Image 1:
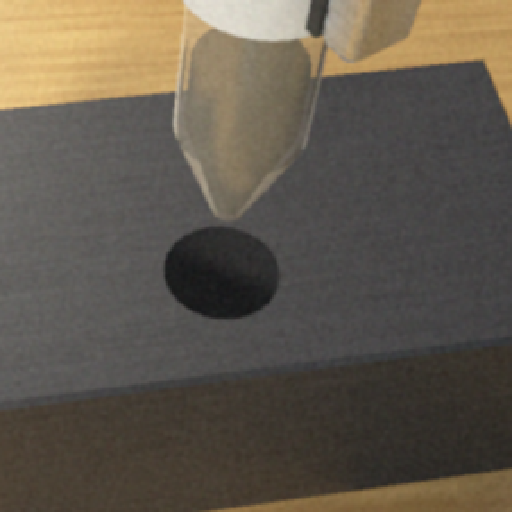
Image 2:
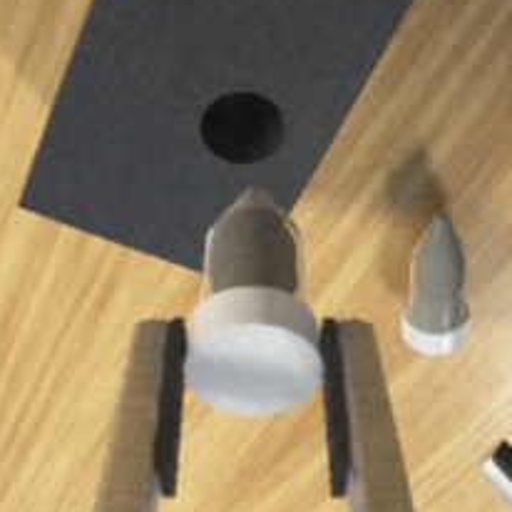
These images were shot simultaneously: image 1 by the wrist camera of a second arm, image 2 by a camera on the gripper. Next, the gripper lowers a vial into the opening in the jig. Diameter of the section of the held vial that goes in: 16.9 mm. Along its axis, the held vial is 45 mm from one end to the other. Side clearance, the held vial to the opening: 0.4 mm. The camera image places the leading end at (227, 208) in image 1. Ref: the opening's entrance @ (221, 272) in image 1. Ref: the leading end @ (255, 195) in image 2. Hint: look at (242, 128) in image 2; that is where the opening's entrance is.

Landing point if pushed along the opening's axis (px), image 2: (255, 143)
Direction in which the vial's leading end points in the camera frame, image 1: [-0.03, 0.47, 0.88]
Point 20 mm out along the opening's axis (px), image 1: (238, 178)
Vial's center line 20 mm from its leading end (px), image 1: (246, 95)
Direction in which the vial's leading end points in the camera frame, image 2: [0.01, -0.47, 0.89]
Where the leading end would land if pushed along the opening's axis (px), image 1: (213, 294)
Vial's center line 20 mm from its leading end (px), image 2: (254, 263)
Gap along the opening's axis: 19 mm
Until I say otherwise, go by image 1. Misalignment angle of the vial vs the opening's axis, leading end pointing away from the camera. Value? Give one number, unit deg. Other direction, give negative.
0
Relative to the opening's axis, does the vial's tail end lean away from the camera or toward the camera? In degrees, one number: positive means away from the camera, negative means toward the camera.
0
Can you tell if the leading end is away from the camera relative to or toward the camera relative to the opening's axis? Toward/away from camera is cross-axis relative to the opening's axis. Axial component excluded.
Toward
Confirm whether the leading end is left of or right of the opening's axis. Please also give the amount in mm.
Left, 1 mm
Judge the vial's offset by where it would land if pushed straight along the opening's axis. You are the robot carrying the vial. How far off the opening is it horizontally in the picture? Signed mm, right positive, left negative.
-1 mm
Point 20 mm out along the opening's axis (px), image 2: (241, 184)
